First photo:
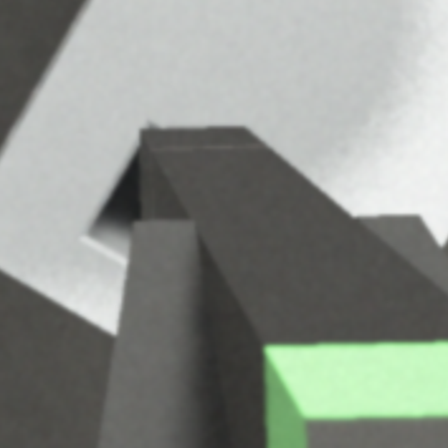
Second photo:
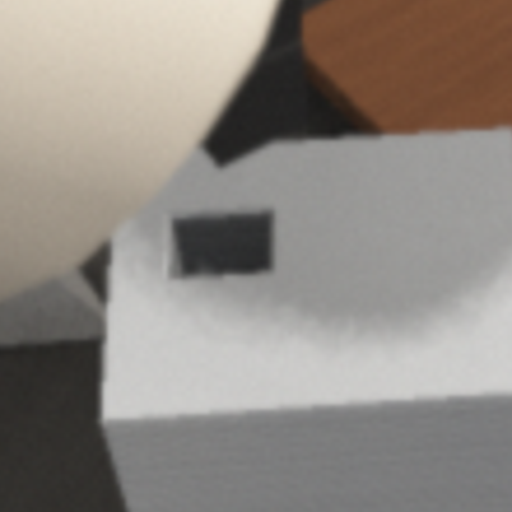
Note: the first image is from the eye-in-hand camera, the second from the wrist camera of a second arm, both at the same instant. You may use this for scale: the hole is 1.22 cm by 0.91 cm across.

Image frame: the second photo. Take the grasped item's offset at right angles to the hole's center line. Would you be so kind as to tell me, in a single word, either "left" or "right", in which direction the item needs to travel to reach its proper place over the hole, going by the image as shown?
left
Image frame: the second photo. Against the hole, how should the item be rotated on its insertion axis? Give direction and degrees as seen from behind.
Clockwise 32°
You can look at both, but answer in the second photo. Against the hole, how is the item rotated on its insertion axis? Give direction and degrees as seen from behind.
Anticlockwise 32°
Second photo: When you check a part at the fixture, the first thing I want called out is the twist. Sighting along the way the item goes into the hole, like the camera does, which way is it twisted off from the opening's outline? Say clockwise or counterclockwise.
counterclockwise
